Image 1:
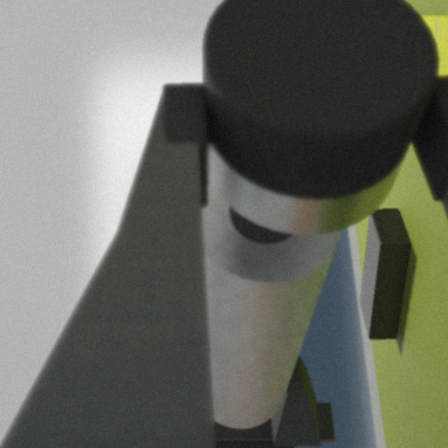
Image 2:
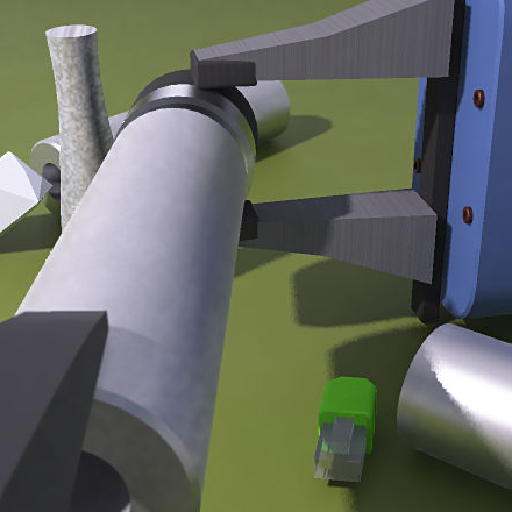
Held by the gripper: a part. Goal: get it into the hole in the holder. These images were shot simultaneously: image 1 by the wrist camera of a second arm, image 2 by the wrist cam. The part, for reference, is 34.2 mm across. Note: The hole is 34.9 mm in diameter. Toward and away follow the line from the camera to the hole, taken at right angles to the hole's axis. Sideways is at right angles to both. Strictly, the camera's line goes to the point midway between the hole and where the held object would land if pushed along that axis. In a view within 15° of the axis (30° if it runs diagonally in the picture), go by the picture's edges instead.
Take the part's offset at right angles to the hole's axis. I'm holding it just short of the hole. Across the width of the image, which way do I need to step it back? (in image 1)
To the right.
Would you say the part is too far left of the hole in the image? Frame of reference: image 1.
Yes
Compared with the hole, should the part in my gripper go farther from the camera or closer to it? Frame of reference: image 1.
It should go farther from the camera.
